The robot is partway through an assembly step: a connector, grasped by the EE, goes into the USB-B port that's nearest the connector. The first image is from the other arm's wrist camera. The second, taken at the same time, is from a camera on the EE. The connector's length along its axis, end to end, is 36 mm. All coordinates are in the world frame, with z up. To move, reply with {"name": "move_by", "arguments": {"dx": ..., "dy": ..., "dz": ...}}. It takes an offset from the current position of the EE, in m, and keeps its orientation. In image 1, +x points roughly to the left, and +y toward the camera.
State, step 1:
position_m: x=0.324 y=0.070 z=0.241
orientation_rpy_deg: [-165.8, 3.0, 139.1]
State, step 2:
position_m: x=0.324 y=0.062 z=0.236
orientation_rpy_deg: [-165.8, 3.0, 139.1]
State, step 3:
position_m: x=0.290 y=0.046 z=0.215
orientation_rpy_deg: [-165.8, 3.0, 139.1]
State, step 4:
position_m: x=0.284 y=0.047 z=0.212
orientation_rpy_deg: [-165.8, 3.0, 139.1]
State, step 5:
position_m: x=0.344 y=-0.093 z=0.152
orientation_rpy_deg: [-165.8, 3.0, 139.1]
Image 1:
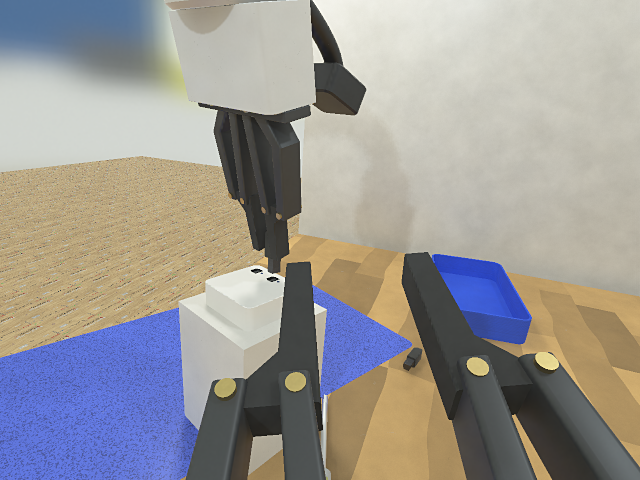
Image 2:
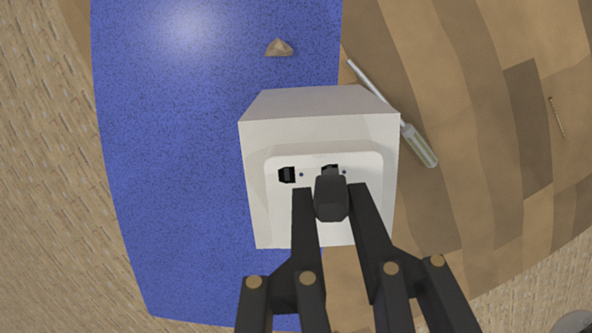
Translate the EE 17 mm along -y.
{"name": "move_by", "arguments": {"dx": 0.000, "dy": -0.017, "dz": 0.000}}

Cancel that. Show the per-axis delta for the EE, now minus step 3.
x=0.054 y=-0.139 z=-0.063
